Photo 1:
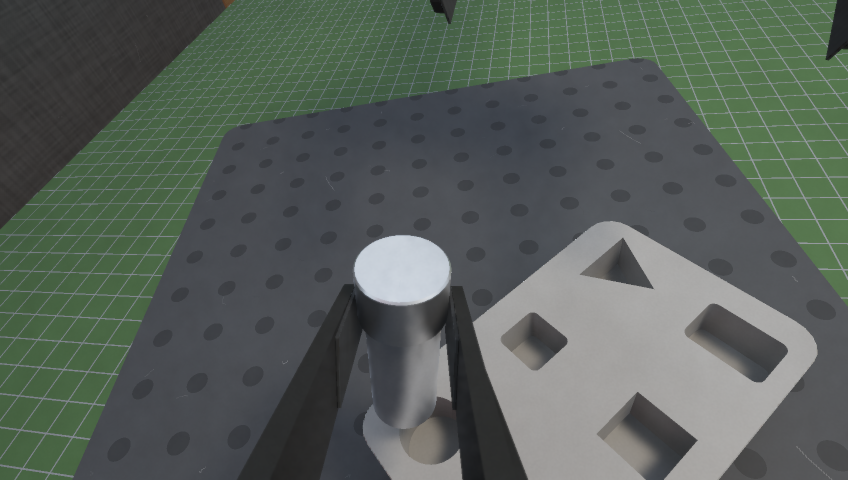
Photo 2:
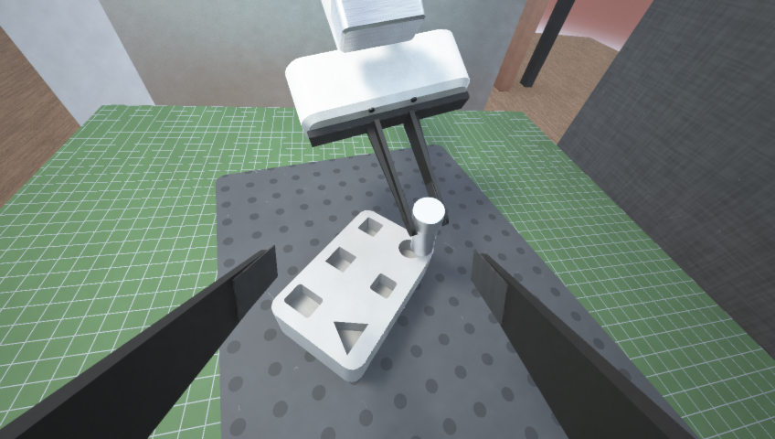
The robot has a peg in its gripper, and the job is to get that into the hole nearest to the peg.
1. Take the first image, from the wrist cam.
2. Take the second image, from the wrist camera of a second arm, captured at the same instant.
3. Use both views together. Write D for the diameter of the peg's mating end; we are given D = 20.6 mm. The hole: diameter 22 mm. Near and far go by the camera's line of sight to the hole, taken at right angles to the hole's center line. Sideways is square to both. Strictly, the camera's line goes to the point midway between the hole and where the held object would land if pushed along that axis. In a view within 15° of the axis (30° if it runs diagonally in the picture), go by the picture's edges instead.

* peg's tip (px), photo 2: x=421, y=246
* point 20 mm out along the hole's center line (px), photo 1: x=421, y=403
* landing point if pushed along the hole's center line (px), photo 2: x=419, y=252
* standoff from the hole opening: 10 mm
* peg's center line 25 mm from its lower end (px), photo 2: x=424, y=232
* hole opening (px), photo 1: x=431, y=428
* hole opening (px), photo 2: x=409, y=248
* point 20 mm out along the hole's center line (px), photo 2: x=413, y=235
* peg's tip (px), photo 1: x=404, y=398
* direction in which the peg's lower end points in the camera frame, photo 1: [-0.02, 0.76, 0.65]
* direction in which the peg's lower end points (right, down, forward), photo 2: [0.02, 0.52, 0.85]
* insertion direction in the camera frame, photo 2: [-0.11, 0.65, 0.75]
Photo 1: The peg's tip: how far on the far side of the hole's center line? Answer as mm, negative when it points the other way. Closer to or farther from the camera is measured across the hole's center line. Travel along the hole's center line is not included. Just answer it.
9
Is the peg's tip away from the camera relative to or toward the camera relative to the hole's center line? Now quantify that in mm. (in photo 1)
9 mm away
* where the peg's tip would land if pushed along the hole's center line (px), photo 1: x=410, y=410
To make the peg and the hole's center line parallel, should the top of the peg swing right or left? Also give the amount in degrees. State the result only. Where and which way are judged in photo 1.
12° left
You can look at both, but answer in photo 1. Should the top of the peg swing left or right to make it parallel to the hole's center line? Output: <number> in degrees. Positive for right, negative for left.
-12
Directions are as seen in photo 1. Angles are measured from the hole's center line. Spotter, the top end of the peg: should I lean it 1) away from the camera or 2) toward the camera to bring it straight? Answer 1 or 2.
2
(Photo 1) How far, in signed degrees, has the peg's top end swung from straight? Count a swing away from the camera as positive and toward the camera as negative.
+2°
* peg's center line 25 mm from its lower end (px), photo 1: x=403, y=352
